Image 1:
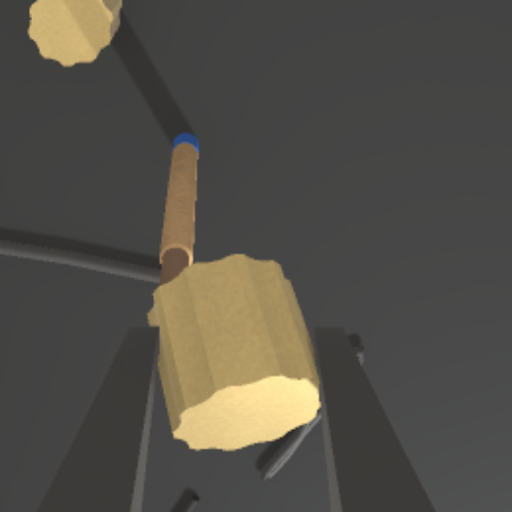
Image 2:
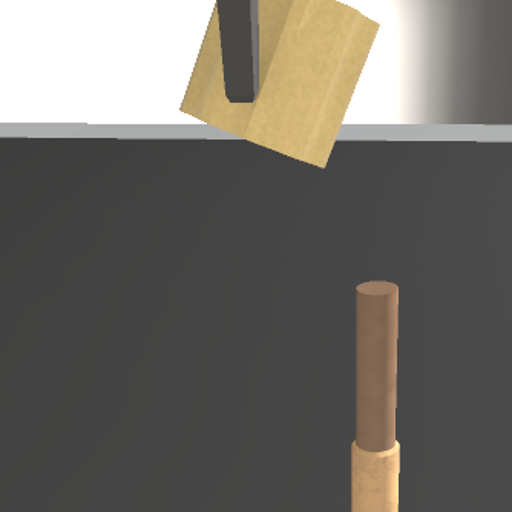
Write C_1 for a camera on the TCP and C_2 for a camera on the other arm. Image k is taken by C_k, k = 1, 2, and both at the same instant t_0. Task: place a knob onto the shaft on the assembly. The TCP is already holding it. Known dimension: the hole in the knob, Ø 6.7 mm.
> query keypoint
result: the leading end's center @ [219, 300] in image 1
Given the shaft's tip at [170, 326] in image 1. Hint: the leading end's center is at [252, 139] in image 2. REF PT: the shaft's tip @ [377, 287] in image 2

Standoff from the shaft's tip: 0.0205 m
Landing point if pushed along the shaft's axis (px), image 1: [218, 240]

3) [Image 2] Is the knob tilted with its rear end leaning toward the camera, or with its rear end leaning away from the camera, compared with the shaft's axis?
Away
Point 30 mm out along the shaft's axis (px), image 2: [379, 81]
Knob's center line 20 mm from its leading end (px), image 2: [300, 7]
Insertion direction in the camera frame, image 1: [-0.03, -0.51, 0.86]

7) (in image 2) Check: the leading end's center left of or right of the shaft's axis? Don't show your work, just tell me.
Left

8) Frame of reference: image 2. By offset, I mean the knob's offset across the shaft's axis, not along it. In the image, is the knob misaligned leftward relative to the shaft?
Yes
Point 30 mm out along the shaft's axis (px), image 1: [163, 428]

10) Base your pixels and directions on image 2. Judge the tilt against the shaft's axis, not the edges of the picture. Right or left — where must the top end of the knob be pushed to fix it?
It must be pushed to the left.

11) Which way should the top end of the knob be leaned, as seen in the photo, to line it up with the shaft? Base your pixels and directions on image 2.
Left
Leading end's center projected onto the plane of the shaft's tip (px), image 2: [258, 266]
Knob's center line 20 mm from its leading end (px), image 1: [249, 406]

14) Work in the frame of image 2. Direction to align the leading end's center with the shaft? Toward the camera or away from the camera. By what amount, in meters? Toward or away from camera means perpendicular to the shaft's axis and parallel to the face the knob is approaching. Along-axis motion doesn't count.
Toward, 0.0124 m

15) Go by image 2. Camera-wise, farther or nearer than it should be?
Farther

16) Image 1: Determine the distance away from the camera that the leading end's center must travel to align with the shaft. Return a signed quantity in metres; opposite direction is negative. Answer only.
0.0207

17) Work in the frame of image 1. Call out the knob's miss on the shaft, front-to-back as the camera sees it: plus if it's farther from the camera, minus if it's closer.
-20.7 mm
